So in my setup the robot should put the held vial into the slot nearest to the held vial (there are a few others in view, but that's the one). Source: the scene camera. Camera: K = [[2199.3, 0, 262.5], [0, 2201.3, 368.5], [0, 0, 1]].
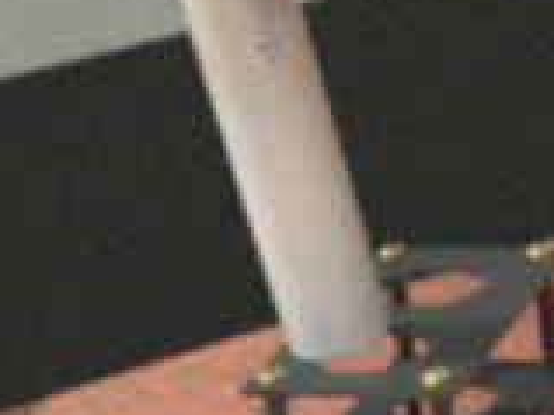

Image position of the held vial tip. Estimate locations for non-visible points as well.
(341, 337)

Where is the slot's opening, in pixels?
(372, 348)

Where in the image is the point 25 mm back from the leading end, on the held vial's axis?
(310, 236)

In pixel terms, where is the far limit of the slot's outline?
(369, 330)

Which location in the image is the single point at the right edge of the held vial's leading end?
(385, 326)

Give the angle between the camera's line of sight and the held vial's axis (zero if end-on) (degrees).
64.2

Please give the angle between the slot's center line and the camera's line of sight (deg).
69.7

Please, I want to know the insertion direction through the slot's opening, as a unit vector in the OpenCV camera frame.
[0.14, 0.93, 0.35]

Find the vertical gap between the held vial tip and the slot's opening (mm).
1.9

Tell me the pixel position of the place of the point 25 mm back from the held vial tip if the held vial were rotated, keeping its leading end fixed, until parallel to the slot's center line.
(325, 228)

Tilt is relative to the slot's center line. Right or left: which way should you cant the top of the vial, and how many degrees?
Right, 7.8 degrees

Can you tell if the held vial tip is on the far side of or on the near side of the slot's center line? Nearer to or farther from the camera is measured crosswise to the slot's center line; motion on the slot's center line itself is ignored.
Far side

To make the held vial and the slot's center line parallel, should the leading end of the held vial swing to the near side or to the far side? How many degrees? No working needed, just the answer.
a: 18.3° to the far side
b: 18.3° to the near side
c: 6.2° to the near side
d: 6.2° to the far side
c

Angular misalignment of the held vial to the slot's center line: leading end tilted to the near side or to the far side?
Far side

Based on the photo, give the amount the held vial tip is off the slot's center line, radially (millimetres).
7.5
